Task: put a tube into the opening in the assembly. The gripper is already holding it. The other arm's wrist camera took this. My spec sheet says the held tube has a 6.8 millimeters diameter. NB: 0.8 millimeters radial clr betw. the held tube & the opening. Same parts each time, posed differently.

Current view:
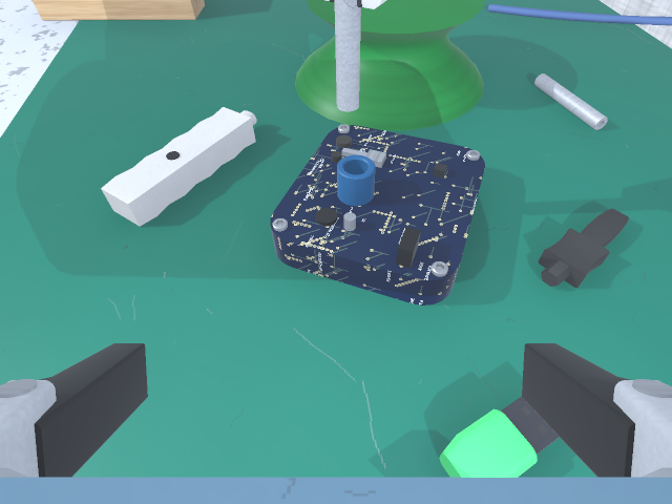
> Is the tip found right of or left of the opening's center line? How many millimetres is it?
left, 3 mm

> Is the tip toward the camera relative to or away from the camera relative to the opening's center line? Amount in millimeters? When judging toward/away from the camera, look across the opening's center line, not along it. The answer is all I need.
away, 2 mm

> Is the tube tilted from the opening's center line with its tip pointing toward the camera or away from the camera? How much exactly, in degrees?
0 degrees

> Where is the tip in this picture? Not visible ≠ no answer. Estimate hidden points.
[347, 105]

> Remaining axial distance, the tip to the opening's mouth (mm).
22 mm

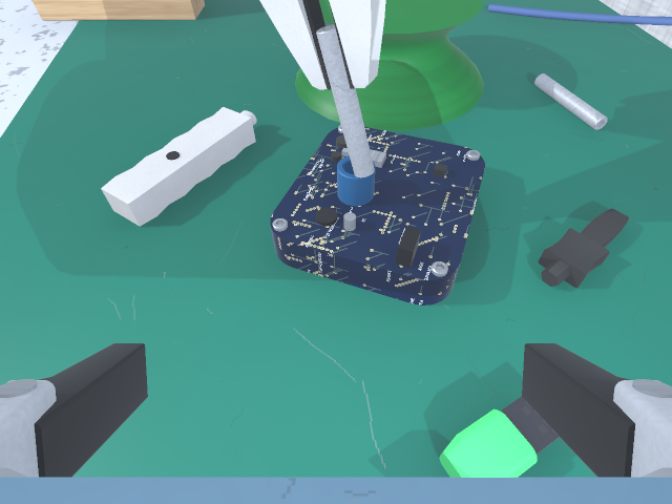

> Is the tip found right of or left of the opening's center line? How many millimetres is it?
right, 3 mm

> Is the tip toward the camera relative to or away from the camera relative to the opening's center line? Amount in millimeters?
toward, 5 mm

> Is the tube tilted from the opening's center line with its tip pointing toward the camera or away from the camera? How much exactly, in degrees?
toward, 8 degrees

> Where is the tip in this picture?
[364, 172]

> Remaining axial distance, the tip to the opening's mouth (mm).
1 mm

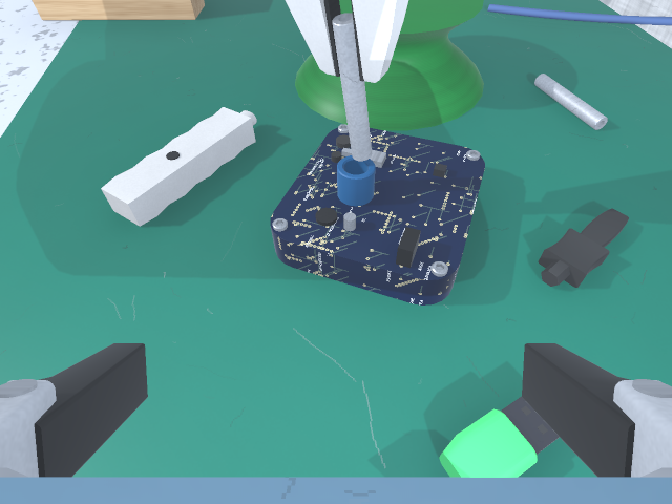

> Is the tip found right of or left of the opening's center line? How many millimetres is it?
right, 2 mm

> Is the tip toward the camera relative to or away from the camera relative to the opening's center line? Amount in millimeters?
away, 3 mm

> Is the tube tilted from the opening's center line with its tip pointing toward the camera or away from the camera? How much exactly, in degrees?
away, 3 degrees

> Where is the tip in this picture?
[362, 154]

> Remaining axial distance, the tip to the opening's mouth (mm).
2 mm

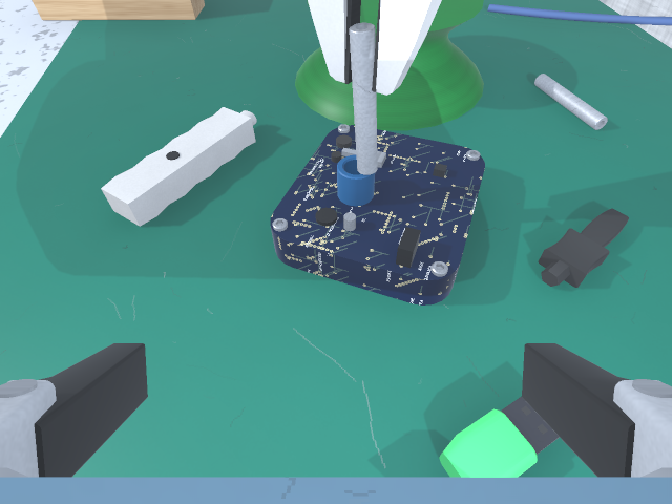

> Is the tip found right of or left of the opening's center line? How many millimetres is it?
right, 4 mm

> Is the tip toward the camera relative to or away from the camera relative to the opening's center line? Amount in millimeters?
toward, 2 mm

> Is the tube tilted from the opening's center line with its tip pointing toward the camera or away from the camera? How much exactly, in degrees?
toward, 2 degrees

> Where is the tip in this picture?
[367, 168]

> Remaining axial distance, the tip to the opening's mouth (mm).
0 mm

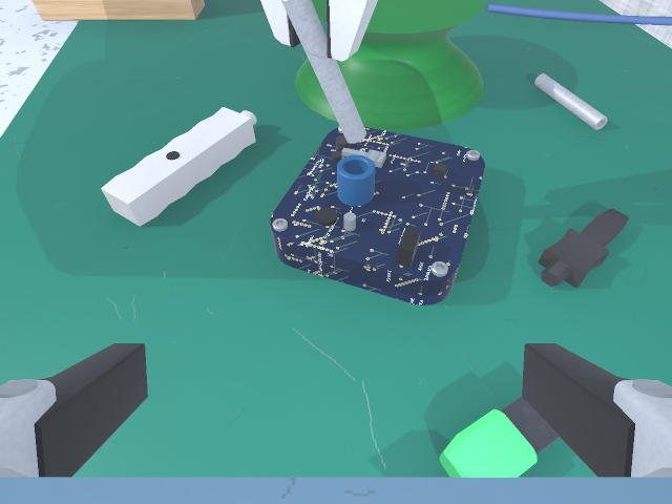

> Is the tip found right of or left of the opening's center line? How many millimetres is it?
0 mm

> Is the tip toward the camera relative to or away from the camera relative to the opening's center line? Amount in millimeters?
0 mm

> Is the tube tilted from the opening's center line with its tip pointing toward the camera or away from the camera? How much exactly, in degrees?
away, 1 degree

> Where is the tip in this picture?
[356, 136]

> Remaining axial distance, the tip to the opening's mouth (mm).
12 mm

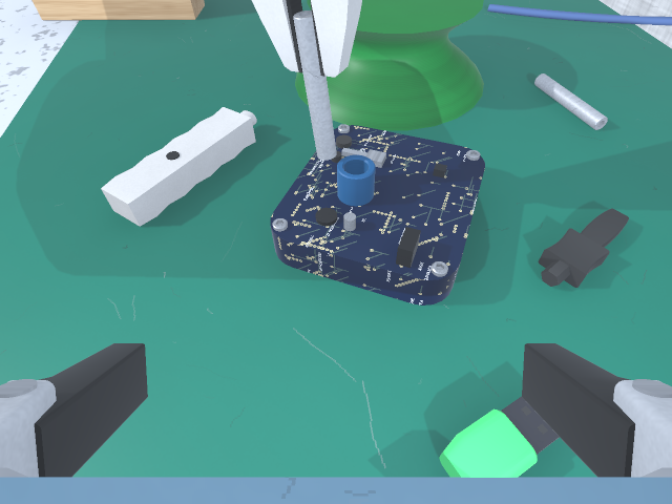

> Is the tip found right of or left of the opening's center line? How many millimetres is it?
left, 10 mm

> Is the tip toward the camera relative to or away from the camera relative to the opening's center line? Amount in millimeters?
away, 5 mm

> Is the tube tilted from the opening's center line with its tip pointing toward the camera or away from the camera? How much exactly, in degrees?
toward, 4 degrees

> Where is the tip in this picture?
[327, 154]

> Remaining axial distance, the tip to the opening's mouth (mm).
1 mm

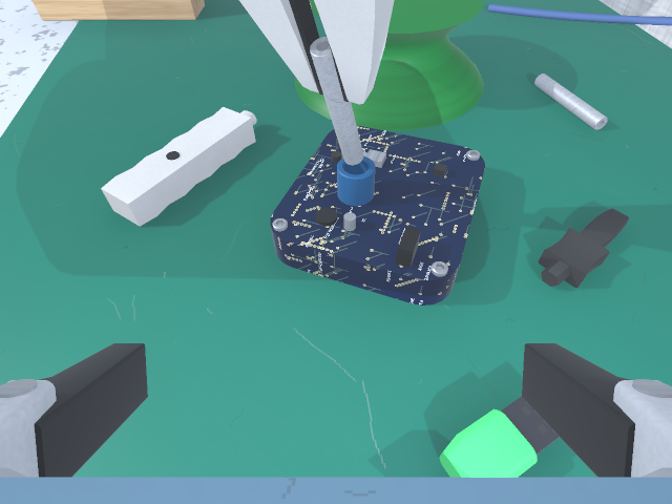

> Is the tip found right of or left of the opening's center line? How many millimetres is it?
left, 1 mm

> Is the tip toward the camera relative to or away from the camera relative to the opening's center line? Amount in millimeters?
away, 2 mm

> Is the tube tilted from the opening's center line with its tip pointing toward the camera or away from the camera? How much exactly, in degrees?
away, 17 degrees

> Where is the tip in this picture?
[353, 156]

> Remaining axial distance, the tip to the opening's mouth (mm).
3 mm

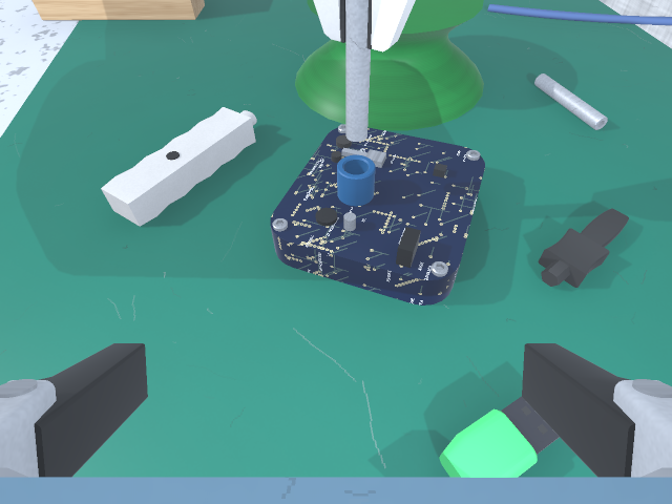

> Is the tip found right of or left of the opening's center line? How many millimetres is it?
0 mm

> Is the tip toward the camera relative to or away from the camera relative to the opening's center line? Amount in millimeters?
0 mm

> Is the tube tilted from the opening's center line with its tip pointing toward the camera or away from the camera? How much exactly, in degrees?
0 degrees

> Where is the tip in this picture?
[356, 135]

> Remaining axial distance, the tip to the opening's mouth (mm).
12 mm
